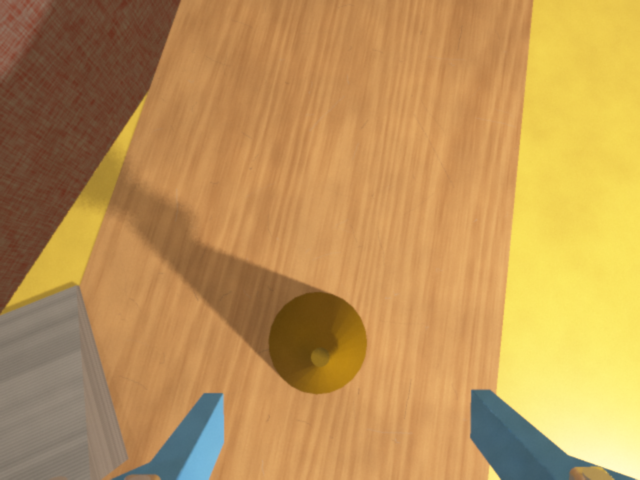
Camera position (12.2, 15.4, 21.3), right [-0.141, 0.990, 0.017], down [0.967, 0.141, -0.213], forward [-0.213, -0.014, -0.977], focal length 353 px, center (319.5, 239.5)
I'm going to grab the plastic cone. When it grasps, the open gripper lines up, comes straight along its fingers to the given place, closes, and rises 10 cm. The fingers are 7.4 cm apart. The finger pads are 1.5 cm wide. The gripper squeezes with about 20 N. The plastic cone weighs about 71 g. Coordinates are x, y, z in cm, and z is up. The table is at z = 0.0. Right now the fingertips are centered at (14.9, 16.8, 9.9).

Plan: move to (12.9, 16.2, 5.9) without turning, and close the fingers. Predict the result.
It's held firmly, and lifts cleanly.

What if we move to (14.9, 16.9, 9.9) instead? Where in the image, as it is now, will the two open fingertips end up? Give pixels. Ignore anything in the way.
(226, 418) and (473, 414)
